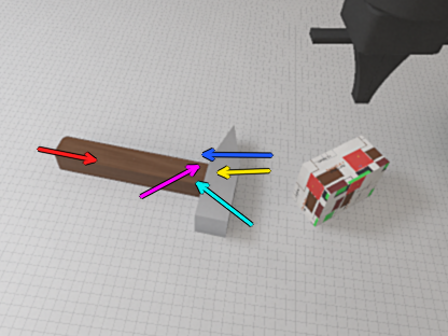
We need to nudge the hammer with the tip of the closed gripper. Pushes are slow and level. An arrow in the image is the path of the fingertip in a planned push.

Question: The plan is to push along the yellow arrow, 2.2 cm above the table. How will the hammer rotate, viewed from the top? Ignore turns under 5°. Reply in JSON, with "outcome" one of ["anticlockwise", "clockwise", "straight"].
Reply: {"outcome": "anticlockwise"}
